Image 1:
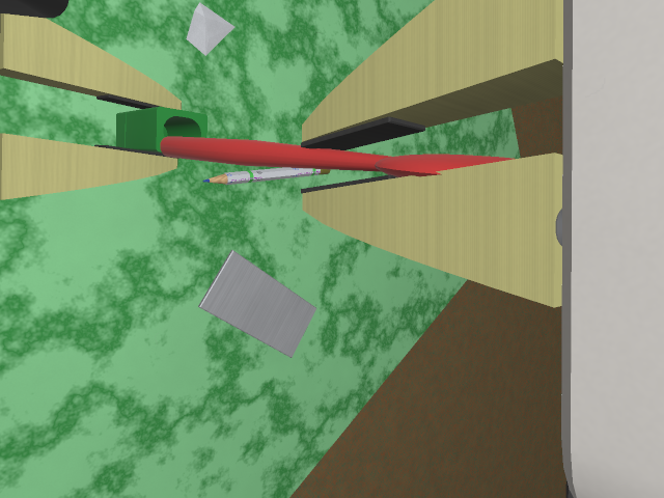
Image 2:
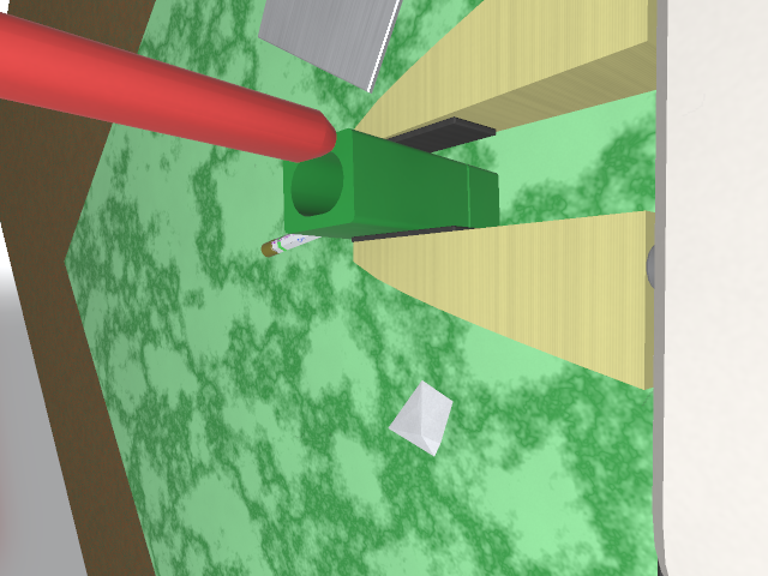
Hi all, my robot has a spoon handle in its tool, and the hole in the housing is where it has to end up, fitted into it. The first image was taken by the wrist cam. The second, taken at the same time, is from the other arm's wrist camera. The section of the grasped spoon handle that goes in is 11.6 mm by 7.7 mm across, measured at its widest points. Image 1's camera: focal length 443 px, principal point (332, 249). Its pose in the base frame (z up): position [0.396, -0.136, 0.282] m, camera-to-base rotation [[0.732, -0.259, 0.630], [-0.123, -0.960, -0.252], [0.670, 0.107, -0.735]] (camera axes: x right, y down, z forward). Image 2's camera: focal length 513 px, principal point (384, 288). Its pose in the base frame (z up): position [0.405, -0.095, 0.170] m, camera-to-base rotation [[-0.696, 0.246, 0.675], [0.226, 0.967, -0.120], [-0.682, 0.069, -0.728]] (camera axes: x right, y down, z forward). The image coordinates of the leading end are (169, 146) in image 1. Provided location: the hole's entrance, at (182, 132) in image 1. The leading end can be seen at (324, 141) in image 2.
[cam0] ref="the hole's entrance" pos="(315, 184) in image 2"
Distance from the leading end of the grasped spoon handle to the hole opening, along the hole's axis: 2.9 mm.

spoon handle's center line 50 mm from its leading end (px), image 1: (244, 152)
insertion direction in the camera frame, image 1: [-0.67, -0.17, 0.73]
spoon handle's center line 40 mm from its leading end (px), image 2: (67, 74)
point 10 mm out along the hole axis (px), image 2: (271, 176)
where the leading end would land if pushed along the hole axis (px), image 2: (336, 144)
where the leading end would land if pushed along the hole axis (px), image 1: (166, 146)

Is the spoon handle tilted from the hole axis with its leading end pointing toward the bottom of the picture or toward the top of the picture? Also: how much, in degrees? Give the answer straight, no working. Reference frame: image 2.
0°

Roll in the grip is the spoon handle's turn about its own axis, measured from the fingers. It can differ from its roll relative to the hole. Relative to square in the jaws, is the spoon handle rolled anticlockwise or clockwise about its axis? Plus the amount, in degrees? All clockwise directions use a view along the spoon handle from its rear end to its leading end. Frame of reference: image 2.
anticlockwise, 8°

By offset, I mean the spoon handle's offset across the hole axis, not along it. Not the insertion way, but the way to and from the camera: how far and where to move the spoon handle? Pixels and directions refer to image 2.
3.9 mm farther from the camera

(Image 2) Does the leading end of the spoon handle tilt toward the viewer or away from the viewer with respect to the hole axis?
toward

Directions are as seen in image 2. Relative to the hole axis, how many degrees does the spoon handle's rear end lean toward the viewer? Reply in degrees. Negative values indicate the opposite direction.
-4

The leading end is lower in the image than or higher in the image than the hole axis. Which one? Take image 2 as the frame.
higher

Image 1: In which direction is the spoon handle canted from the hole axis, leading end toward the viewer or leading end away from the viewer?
toward

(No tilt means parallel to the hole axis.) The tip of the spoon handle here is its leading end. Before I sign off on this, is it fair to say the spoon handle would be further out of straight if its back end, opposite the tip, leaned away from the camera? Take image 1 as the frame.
Yes

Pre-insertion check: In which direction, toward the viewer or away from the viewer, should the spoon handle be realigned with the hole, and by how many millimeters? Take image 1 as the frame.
Away from the viewer, 7.1 mm

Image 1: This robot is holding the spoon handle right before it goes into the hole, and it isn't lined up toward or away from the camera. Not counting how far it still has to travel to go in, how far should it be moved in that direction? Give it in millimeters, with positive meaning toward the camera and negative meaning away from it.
-7.1 mm
